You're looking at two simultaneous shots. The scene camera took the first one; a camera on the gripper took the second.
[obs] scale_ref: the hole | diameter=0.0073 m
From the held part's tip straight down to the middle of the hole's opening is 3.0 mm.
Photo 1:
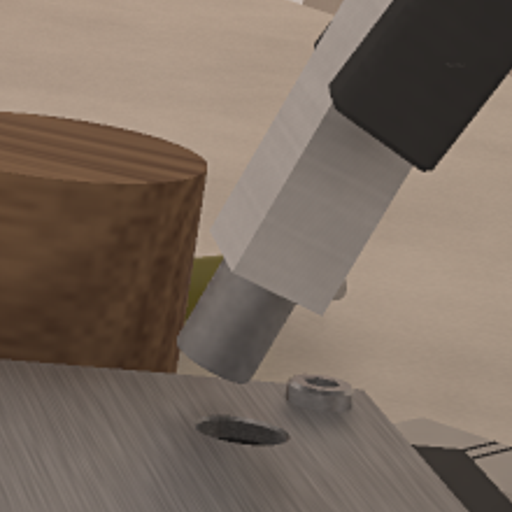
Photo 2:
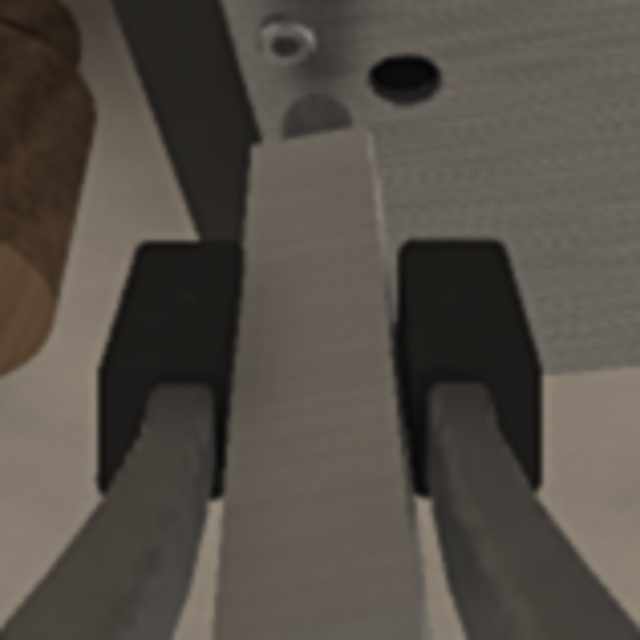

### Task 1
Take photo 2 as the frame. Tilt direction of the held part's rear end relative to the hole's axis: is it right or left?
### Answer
Right
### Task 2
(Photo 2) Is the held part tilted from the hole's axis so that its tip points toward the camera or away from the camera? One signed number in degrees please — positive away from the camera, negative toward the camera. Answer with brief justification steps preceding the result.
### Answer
If it were straight, the held part would be seen about 52° from end-on
It's seen about 31° from end-on
Its rear end leans 52 - 31 = 21° toward the camera, so its tip points away from the camera
Answer: +21
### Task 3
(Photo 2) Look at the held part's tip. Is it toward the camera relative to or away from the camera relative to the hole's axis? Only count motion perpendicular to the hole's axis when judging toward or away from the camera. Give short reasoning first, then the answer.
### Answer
Photo 2: tip at (316, 124), hole at (404, 81)
Photo 1: tip at (211, 362), hole at (241, 430)
Let g be the gap along the axis, d the offset away from photo 2's camera, and s the offset to the right in photo 2
s ≈ -8.8 mm
In photo 2 it looks 3.4 mm out along the axis: 0.77 g + 0.64 d + 0.03 s = 3.4
In photo 1 it looks -3.2 mm across the axis (right is positive): -0.99 d + 0.12 s = -3.2
Solving: g = 3.0 mm, d = 2.2 mm
Answer: Away
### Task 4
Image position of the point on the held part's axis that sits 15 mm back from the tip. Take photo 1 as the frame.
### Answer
(304, 205)
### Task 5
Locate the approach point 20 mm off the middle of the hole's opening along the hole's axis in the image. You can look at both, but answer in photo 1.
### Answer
(279, 185)
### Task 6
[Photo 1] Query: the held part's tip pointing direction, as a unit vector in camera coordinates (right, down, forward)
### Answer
[-0.45, 0.83, 0.33]
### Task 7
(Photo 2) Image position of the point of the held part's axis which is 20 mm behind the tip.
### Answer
(319, 263)
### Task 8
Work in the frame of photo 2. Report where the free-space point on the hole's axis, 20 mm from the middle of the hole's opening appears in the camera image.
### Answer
(418, 278)
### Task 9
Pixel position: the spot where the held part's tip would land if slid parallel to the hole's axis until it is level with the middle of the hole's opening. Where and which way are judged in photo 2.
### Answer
(317, 99)
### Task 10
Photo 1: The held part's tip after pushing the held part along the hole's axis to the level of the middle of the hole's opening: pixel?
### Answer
(206, 396)
